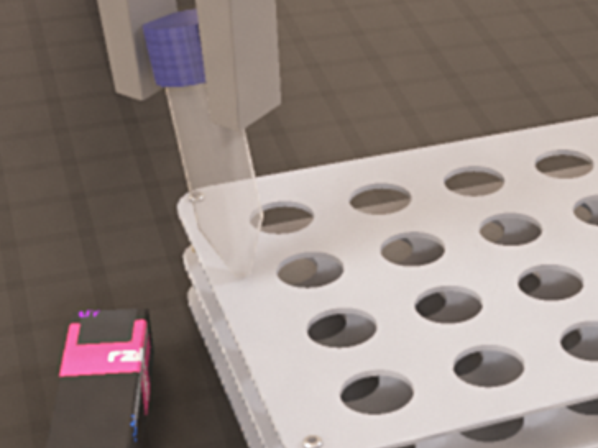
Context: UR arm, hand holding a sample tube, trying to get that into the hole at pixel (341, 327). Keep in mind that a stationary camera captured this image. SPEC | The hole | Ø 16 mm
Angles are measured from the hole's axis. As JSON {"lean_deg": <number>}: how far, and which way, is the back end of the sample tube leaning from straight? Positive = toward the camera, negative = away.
{"lean_deg": -13}
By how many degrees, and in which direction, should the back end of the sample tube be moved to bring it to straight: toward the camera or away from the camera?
13°, toward the camera
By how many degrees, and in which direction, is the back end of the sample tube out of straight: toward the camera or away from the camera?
13°, away from the camera
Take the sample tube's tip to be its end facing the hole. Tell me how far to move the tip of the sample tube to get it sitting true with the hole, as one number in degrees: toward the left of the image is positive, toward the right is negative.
7°
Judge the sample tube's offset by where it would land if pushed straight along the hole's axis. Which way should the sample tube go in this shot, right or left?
It should go right.
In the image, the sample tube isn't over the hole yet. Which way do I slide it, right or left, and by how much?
Right, 21 mm
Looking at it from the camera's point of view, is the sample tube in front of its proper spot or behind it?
behind
